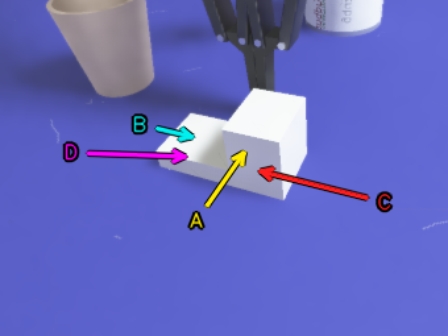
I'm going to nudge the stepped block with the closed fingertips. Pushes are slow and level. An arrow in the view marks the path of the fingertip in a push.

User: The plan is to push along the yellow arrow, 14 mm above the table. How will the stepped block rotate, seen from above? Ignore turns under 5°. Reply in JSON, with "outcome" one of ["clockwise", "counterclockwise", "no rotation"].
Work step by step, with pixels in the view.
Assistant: The push goes from [207, 205] to [243, 153].
In the view, it goes mostly up.
The center of mass is at [248, 143].
The push's line passes through the center of mass.
Pushing up, through the center of mass, slides it with almost no turn.
Answer: {"outcome": "no rotation"}
